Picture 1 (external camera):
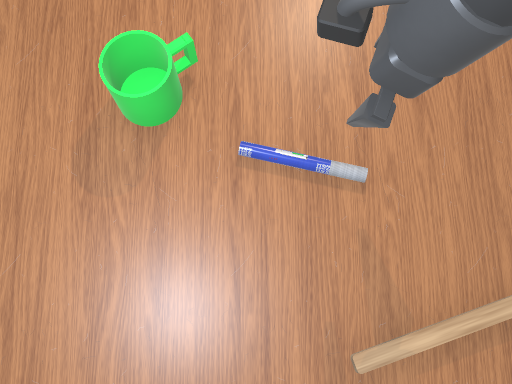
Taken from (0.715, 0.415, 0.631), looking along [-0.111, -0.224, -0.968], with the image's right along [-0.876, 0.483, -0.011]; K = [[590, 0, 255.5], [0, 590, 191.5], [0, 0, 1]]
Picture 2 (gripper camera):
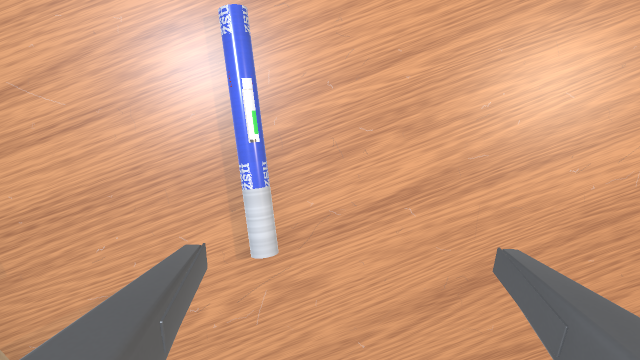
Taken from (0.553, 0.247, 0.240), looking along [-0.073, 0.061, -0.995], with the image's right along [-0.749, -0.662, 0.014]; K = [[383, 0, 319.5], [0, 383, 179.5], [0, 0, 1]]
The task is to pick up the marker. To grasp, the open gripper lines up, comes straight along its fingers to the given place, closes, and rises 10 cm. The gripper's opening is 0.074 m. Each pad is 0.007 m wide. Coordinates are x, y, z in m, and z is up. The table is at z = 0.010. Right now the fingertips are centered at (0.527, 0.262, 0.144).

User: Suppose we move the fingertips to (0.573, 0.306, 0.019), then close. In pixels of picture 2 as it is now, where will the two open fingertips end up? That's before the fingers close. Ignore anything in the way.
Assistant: (156, 197) and (284, 199)

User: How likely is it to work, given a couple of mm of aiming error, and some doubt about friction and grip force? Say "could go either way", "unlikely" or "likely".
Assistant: likely
